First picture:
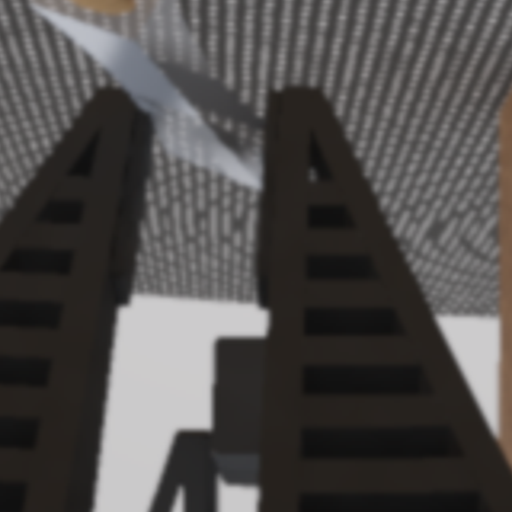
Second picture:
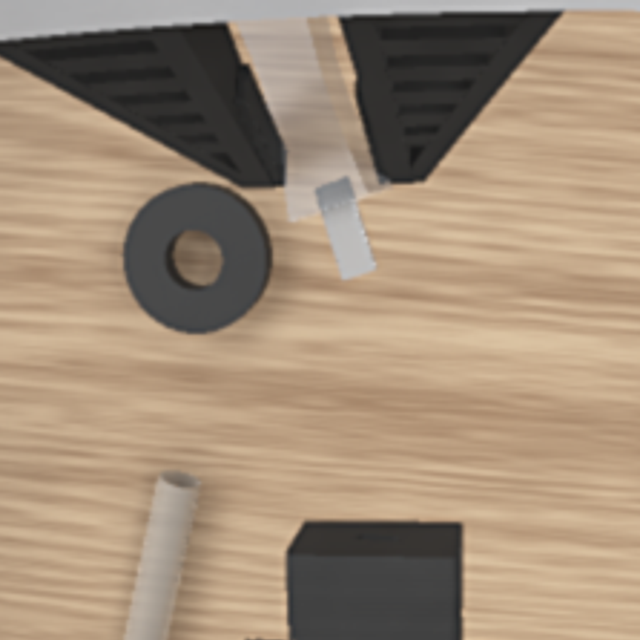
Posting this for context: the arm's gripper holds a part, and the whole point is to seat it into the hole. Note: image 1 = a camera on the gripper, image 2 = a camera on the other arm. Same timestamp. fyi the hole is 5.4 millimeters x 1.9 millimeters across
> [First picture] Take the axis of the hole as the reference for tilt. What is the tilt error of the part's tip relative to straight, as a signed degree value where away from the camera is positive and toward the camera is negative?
-3°
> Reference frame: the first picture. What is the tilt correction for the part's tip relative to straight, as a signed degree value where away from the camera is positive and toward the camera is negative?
+3°
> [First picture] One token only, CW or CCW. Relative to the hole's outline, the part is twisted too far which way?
CW
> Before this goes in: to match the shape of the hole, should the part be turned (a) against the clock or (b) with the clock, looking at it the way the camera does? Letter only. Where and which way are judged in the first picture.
a
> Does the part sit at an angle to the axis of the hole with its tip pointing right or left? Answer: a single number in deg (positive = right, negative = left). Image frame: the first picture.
18
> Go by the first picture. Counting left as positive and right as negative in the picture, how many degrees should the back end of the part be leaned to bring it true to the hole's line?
-18°
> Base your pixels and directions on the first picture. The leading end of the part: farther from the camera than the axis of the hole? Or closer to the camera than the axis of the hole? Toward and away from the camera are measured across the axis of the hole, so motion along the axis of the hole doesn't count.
farther
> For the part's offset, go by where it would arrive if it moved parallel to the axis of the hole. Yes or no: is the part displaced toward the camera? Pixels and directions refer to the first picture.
No
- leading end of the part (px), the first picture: [255, 180]
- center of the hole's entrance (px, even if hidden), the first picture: [288, 395]
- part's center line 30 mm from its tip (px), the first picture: [144, 51]
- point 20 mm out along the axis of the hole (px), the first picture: [285, 351]
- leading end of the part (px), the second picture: [362, 274]
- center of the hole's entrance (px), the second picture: [377, 537]
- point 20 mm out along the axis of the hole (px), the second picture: [375, 360]
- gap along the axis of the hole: 28 mm
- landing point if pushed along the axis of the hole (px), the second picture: [364, 501]
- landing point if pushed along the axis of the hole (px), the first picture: [264, 266]
